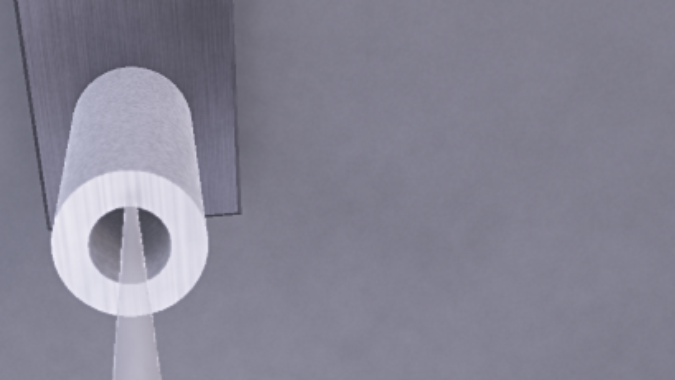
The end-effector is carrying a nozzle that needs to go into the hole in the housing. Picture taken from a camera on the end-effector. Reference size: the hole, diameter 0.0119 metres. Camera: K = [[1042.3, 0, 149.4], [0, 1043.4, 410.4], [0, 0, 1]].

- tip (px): [130, 202]
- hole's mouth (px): [129, 246]
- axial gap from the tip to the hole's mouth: 1.0 mm
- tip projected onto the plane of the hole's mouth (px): [130, 199]
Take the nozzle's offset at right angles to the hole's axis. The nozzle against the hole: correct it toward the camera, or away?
away
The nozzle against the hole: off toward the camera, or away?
toward the camera
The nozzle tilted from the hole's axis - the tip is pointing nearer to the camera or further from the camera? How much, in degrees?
26° nearer
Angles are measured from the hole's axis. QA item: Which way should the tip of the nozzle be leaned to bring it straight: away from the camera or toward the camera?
The tip should be leaned 26° away from the camera.
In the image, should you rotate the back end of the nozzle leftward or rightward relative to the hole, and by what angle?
Leftward, 2°
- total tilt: 26°
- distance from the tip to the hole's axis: 6.9 mm
